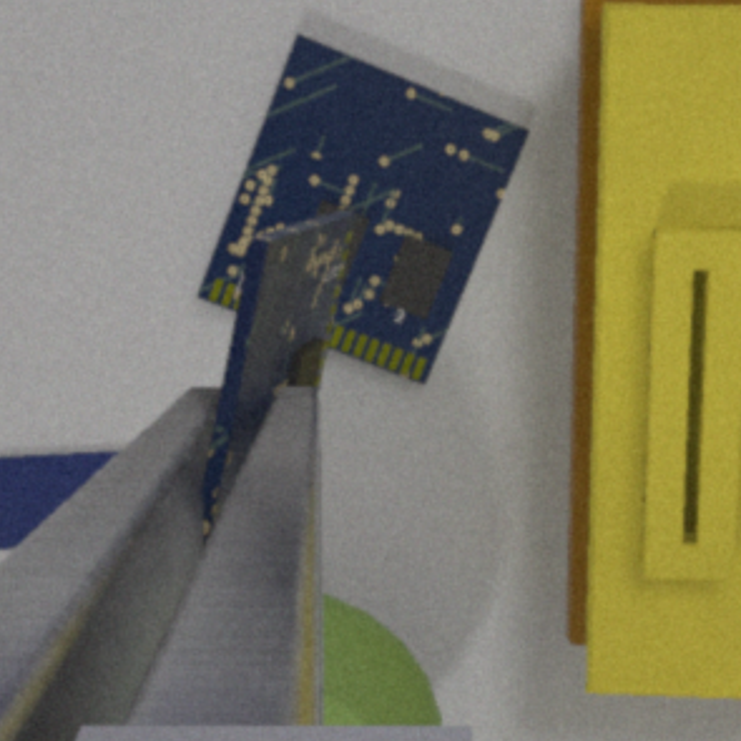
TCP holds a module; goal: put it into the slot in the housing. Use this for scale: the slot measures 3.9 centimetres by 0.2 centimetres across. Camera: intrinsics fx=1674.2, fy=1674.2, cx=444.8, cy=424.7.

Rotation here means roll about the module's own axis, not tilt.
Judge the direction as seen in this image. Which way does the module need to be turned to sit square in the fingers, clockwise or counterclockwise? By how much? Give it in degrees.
Counterclockwise, 13°
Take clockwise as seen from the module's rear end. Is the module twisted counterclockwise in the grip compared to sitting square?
No
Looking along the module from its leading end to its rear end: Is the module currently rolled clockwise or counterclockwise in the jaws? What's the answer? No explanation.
Counterclockwise
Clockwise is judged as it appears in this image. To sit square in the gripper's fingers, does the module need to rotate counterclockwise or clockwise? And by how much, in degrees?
Counterclockwise, 13°
